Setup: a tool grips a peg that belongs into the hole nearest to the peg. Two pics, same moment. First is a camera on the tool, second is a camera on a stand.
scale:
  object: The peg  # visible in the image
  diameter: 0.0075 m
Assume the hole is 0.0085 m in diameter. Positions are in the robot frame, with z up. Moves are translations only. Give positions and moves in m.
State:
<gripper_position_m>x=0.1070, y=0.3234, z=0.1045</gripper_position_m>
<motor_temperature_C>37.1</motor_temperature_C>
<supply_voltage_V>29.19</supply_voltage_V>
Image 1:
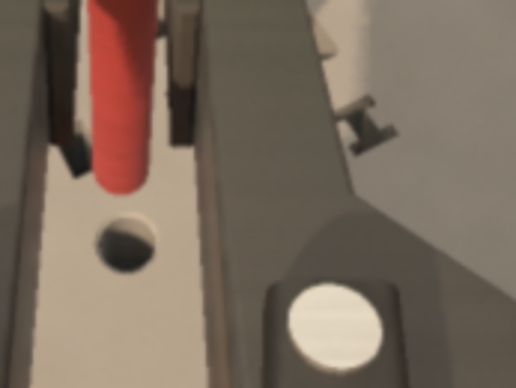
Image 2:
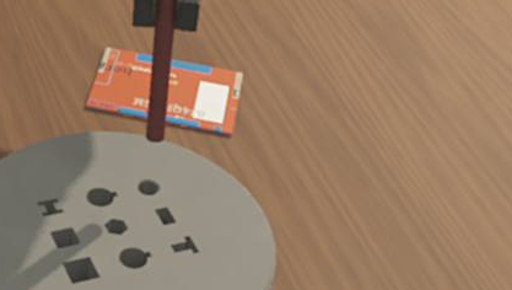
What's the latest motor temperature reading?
37.1 C
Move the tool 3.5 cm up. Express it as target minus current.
x=0.0000, y=0.0000, z=0.0350
